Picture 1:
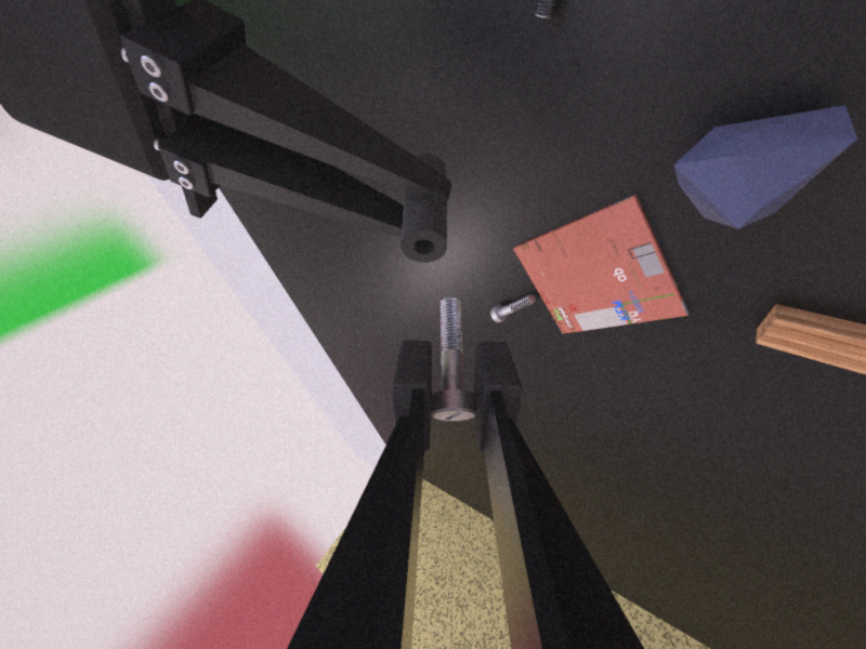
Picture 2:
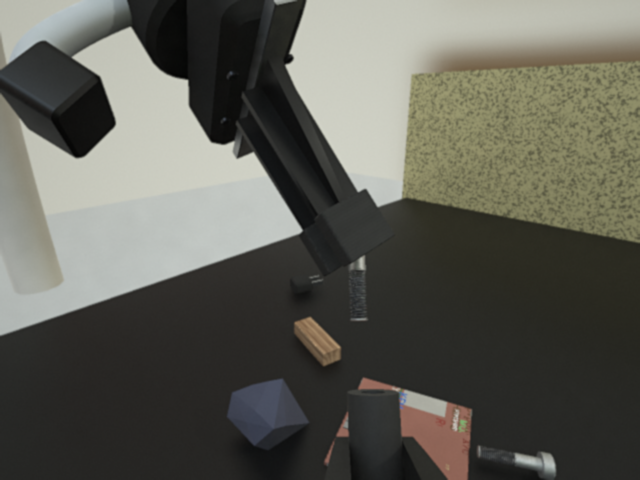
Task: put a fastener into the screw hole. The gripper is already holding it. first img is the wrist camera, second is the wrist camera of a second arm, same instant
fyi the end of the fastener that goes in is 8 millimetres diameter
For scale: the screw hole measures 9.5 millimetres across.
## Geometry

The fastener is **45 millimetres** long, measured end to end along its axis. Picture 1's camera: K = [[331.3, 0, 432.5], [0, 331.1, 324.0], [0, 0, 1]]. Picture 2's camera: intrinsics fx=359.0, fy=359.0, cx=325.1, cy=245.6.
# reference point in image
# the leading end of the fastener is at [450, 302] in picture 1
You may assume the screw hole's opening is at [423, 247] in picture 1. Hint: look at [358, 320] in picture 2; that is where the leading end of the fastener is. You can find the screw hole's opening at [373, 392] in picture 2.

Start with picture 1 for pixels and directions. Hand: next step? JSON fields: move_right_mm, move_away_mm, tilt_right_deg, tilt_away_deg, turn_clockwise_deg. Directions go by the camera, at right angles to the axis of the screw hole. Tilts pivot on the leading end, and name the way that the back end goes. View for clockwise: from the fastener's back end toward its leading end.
{"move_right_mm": -11.2, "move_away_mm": 0.1, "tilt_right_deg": -1, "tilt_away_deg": -1, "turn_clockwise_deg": 0}
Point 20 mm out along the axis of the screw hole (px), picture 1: [422, 284]
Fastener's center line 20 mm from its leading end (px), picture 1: [451, 347]
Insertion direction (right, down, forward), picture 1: [0.02, -0.87, 0.49]
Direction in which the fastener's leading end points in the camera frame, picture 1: [0.00, -0.88, 0.48]
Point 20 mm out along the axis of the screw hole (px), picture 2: [370, 340]
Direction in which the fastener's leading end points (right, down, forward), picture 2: [0.01, 0.96, -0.28]
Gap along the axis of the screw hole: 28.6 mm
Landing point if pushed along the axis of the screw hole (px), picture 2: [361, 388]
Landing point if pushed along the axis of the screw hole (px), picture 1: [449, 247]
